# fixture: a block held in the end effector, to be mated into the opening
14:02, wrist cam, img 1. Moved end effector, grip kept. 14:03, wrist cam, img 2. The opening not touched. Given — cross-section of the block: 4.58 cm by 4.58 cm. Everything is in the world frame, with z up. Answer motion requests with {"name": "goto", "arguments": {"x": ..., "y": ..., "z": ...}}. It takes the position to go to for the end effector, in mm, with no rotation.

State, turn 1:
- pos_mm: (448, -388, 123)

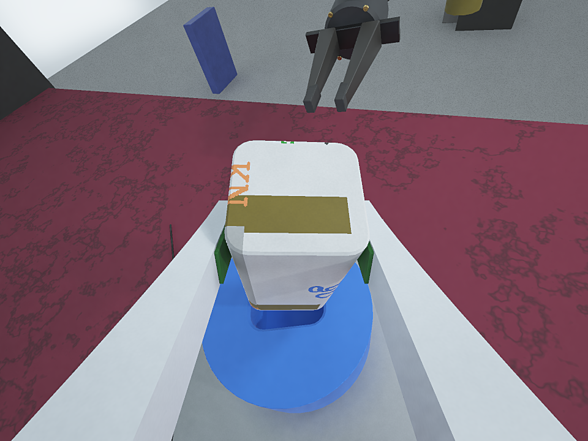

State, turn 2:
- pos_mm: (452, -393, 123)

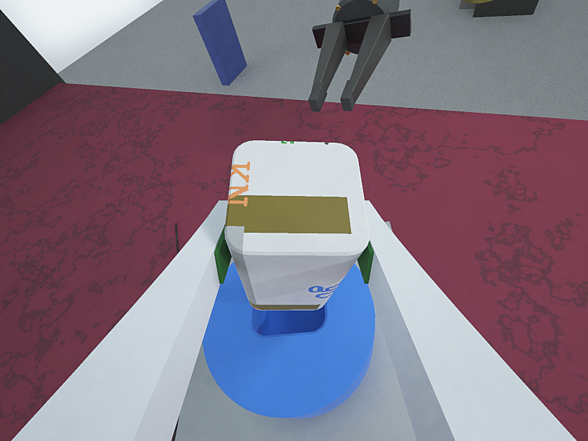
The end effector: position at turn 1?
(448, -388, 123)
